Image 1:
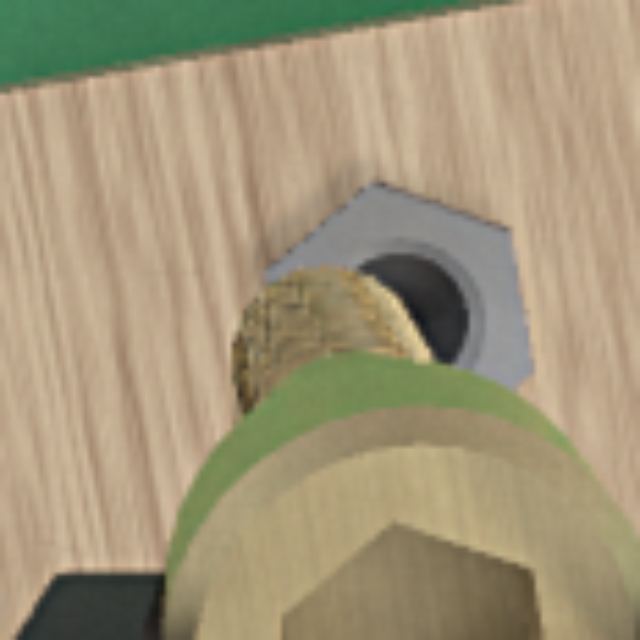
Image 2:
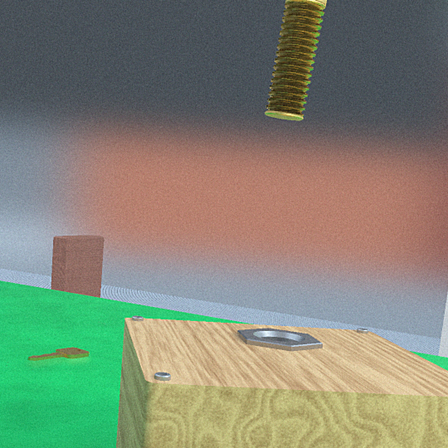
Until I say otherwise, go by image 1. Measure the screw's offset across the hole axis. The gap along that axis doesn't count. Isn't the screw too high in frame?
Yes
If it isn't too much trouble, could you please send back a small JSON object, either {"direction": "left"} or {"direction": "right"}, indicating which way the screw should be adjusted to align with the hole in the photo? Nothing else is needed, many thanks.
{"direction": "right"}
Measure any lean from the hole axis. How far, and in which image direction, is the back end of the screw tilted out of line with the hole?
5° to the right
